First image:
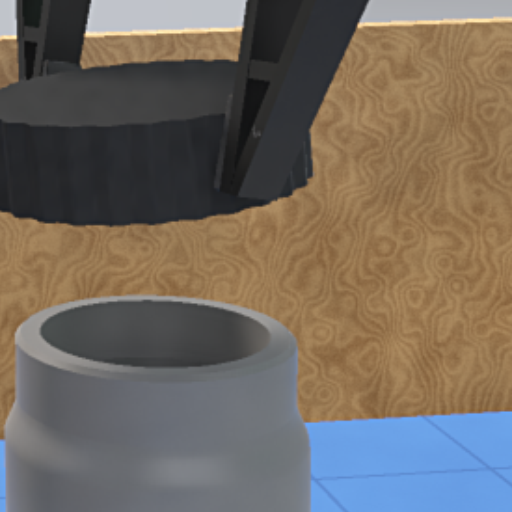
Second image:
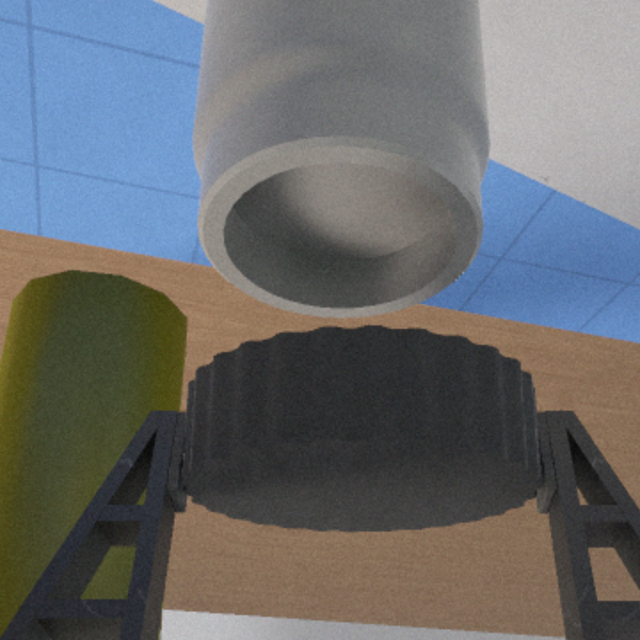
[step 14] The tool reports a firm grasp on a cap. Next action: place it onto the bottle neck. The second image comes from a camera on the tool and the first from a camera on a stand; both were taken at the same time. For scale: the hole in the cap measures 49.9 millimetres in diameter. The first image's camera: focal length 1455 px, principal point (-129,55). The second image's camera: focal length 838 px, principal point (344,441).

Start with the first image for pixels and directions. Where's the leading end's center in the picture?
(144,180)

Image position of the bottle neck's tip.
(153,331)

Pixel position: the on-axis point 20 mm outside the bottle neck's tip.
(152,220)

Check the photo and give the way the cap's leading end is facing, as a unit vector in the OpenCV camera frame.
[0.11, 0.98, 0.15]

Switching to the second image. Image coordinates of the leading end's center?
(360,400)

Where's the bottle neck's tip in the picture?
(340,244)

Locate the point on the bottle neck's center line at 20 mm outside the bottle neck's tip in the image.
(339,345)

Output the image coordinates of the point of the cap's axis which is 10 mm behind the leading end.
(360,459)

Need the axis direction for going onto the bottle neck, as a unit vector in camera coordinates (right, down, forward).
[0.01, -0.92, 0.40]

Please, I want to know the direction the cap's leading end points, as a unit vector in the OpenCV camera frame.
[0.00, -0.95, 0.31]

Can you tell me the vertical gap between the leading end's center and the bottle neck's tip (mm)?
28

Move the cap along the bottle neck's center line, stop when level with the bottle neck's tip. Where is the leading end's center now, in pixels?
(360,258)

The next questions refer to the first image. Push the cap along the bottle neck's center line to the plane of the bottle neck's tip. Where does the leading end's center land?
(146,339)

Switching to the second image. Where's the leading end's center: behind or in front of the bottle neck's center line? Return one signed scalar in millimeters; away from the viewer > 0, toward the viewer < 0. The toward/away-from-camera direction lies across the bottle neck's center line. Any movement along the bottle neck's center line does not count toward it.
4

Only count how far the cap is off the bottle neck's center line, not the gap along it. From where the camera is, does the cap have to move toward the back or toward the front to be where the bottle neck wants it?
front

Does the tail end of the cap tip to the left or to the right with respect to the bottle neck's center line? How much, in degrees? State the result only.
0°

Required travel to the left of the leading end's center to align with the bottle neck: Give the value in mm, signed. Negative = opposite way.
4

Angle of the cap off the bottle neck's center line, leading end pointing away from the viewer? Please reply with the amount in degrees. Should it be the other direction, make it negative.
-5

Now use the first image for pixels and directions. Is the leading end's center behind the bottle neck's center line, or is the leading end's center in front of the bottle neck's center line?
In front
